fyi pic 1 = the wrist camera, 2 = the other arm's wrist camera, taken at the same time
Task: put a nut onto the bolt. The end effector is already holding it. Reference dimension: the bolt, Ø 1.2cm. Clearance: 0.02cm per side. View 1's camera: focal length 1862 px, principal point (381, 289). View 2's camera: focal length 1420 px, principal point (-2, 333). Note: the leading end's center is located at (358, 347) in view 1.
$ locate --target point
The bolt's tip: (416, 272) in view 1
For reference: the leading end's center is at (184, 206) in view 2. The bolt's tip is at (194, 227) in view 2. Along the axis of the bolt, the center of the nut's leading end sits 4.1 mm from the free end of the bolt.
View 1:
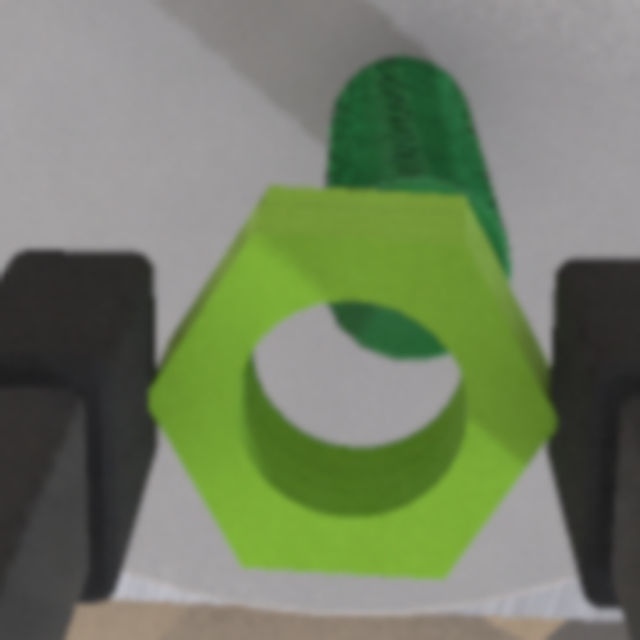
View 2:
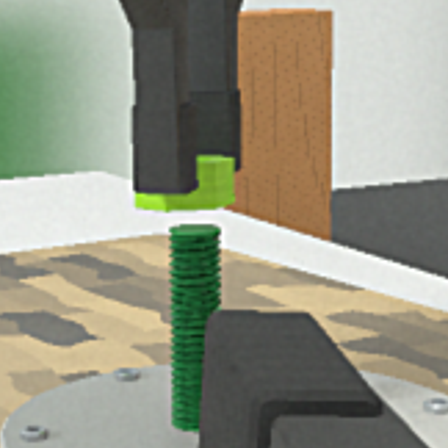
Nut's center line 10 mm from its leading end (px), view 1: (351, 410)
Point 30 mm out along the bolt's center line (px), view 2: (192, 89)

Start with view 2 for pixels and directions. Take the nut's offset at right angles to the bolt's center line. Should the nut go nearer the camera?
Yes
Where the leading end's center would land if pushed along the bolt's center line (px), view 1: (359, 326)
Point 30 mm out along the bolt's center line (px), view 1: (434, 456)

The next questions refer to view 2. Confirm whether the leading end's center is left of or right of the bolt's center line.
Left

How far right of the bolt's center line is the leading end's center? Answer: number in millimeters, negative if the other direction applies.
-2.1

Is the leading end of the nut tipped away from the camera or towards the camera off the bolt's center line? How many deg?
2.4° towards
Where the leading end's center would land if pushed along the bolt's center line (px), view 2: (184, 224)

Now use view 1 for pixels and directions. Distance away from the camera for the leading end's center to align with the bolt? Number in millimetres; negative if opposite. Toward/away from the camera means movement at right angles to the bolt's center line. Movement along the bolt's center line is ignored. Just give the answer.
-3.3

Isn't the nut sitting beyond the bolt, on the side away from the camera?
Yes
